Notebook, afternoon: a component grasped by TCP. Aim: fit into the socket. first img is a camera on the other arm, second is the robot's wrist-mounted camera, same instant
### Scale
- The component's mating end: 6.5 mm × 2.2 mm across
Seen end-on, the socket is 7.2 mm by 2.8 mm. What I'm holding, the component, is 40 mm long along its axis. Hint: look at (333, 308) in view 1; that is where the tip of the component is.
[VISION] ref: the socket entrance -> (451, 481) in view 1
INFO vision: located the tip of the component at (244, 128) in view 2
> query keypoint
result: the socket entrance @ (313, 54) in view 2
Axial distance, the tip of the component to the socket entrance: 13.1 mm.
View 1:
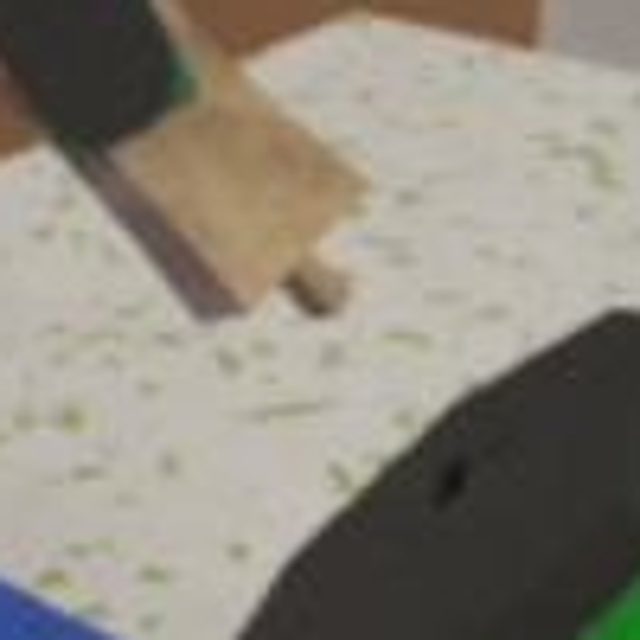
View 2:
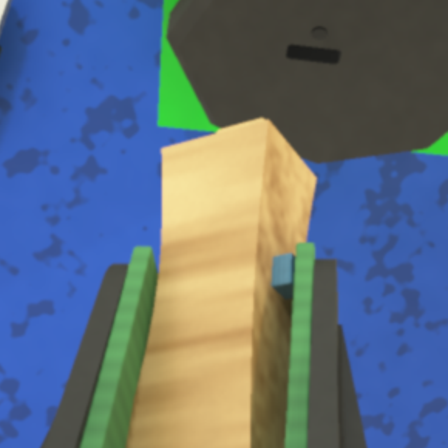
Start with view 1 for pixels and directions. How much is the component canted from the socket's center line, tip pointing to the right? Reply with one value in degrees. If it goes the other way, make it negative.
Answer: 1
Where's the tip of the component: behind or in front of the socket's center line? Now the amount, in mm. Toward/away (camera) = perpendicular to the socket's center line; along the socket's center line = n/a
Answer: 8.2 mm behind
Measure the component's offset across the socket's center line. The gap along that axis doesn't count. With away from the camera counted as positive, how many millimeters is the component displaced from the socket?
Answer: 8.2 mm
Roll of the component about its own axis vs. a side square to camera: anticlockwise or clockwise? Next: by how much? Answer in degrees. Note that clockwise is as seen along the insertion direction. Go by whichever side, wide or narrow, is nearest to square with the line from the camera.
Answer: Hard to tell from this view: probably between 11° anticlockwise and 44° anticlockwise. A closer look or another angle would help.
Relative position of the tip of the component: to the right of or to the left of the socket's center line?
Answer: right
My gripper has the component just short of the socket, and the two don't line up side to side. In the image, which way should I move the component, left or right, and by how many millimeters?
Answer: Left, 2.2 mm
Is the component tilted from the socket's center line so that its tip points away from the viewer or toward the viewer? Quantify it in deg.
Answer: 1° toward
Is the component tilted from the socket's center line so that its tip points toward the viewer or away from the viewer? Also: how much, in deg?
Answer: 1° toward
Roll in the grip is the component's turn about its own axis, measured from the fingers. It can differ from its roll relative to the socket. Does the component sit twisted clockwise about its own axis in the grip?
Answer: no
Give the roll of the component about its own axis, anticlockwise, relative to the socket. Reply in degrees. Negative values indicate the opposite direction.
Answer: 34
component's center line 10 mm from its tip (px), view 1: (235, 206)
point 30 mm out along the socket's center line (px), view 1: (155, 162)
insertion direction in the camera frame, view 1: [0.64, 0.69, 0.32]
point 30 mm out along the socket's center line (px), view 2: (315, 255)
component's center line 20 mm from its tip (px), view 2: (232, 280)
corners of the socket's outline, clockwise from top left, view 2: (288, 43), (342, 50), (338, 64), (285, 58)
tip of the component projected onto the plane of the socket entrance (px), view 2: (248, 49)
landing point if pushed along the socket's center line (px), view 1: (454, 439)
